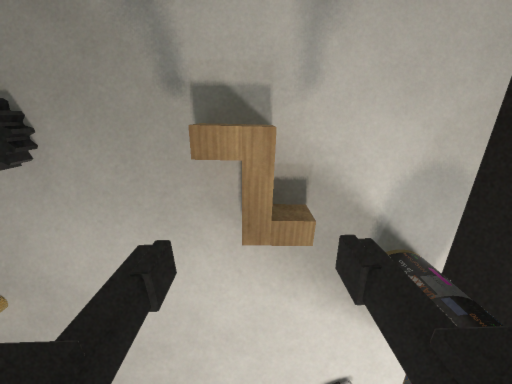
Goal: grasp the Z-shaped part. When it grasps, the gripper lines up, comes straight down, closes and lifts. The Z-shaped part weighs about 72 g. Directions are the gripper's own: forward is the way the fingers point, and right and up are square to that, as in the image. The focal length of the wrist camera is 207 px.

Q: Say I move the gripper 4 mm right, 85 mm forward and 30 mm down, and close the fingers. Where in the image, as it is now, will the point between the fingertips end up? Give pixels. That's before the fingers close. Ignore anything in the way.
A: (259, 222)

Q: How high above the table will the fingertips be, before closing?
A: 11 mm

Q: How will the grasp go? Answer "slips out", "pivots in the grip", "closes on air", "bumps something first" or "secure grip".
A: bumps something first

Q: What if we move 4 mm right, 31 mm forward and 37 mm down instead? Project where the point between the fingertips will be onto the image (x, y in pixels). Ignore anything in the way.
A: (262, 271)

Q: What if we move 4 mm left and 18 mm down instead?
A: (248, 284)
